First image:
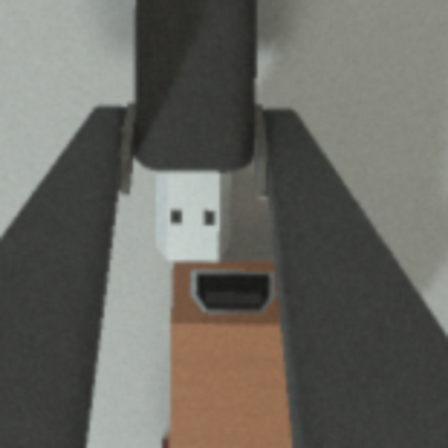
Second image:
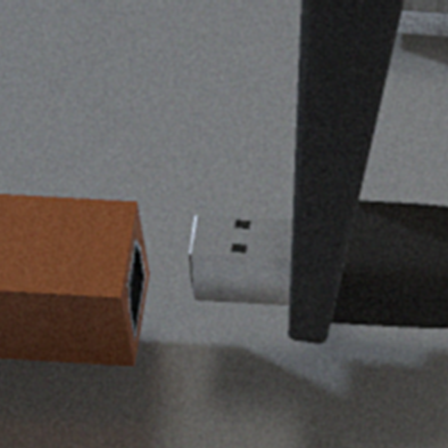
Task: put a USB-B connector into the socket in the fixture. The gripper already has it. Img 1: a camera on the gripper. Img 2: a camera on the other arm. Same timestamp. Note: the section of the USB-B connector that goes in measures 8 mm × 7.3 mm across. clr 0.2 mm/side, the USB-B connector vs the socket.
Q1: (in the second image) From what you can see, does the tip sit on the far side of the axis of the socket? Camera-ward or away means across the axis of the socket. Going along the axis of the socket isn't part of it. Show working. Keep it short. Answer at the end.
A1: The second image: tip at x=194, y=254, socket at x=135, y=285
The first image: tip at x=192, y=245, socket at x=233, y=291
Let g be the gap along the axis, d the offset away from the second image's camera, and s the offset downward in the second image
s ≈ -4.0 mm
In the second image it looks 6.7 mm out along the axis: 0.98 g + 0.17 d = 6.7
In the first image it looks -4.6 mm across the axis (right is positive): -0.64 d + 0.77 s = -4.6
Solving: g = 6.4 mm, d = 2.4 mm
Answer: Yes
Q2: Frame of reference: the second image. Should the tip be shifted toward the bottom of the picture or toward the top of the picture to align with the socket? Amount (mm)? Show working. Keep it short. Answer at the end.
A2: Tip at x=194, y=254, socket at x=135, y=285
Gap along the axis ≈ 6.4 mm
Pushed straight in, it lands at x=140, y=250
Its miss has a component of 34.4 px toward the top of the picture
Scale that way ≈ 8.68 px/mm
Offset = 34.4 / 8.68 = 4.0 mm
Answer: 4.0 mm down
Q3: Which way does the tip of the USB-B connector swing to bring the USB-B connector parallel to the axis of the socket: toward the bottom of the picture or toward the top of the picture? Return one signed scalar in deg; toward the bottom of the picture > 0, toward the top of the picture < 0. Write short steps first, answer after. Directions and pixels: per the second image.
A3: Tip at x=194, y=254
20 mm back along its center line: x=364, y=263
If it were straight, that would be at x=364, y=263
The difference has a component of 0.5 px toward the top of the picture
At about 8.7 px/mm, that's 0.5 / 8.7 = 0.1 mm
Its rear end leans asin(0.1 / 20) = 0° that way
Answer: 0
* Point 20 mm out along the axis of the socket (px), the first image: x=237, y=134
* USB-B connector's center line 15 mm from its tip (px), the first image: x=194, y=124
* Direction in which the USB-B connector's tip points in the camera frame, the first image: [-0.01, 0.89, 0.45]
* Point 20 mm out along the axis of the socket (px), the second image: x=306, y=295
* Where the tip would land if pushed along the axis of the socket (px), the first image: x=191, y=293
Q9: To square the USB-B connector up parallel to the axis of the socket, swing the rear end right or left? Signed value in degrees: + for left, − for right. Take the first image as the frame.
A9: 0
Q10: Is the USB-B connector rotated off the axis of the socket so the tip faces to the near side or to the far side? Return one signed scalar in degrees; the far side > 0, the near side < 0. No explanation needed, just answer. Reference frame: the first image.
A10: 0
